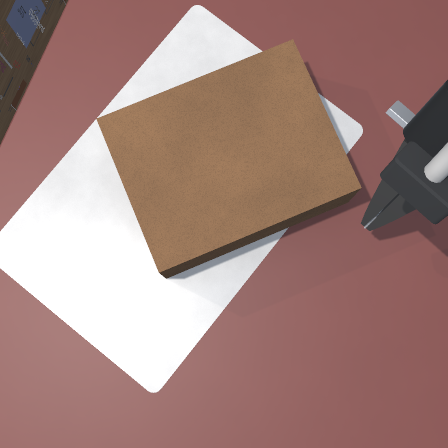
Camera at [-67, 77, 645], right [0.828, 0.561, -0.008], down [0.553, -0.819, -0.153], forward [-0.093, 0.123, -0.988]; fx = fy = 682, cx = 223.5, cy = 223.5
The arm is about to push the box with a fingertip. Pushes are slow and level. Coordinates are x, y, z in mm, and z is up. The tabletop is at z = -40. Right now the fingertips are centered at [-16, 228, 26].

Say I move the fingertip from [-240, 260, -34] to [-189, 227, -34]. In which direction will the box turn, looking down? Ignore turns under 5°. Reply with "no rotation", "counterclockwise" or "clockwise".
no rotation
